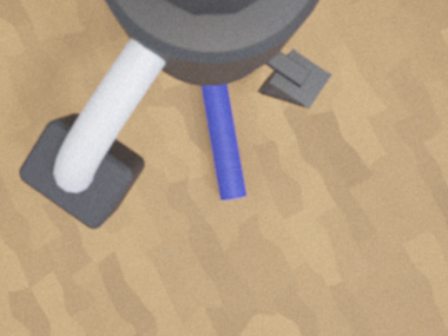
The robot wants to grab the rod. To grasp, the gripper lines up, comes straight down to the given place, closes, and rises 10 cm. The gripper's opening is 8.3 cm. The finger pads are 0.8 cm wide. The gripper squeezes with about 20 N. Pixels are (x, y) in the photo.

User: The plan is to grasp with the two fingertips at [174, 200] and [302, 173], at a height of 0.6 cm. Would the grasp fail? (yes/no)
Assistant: no
